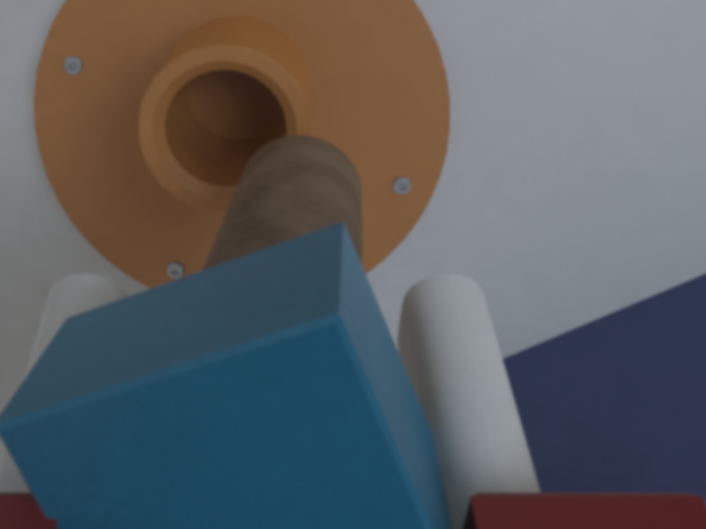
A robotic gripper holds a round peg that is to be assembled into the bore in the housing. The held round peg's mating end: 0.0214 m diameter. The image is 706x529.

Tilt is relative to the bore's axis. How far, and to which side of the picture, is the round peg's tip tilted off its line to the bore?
4° to the right

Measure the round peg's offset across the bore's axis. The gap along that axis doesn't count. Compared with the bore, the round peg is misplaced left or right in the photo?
Right

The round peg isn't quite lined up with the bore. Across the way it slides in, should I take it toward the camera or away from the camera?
toward

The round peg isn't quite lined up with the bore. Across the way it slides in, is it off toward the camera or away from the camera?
away
